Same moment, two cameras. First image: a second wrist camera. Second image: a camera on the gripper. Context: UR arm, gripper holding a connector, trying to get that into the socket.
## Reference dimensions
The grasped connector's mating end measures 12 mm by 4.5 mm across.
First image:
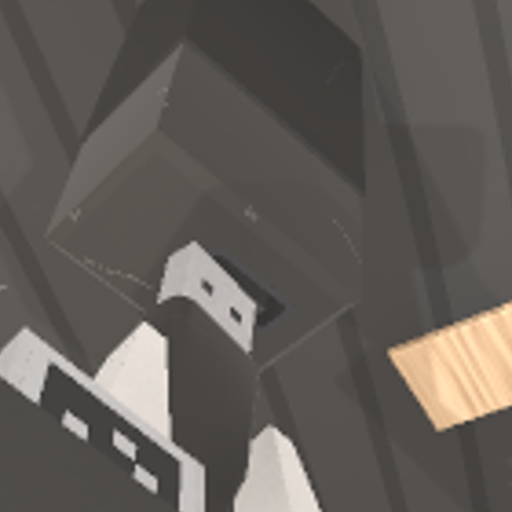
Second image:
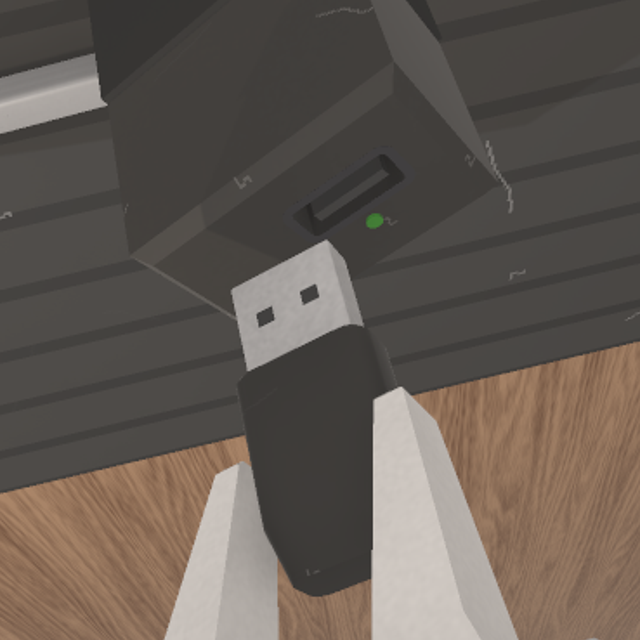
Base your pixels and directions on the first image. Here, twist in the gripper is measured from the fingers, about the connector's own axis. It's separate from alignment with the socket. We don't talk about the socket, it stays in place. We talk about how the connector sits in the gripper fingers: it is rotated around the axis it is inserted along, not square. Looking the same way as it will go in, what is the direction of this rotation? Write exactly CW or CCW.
CW
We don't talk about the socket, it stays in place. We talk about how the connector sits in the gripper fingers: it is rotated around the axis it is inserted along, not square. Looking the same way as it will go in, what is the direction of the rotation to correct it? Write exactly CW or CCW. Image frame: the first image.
CCW
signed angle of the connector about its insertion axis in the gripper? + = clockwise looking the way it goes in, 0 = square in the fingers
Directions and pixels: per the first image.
+8°
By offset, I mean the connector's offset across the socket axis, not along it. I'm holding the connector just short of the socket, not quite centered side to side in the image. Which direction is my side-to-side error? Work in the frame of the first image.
Leftward.
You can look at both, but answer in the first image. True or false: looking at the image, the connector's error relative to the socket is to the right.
False
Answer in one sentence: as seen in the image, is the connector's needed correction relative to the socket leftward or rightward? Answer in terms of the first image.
Its needed correction is rightward.
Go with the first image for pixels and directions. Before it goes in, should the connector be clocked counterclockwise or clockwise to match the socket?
counterclockwise
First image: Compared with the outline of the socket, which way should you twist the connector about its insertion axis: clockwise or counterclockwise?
Twist it counterclockwise.
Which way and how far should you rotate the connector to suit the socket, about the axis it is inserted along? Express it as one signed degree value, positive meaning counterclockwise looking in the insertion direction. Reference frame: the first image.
+8°
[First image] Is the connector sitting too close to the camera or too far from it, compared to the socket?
Too close
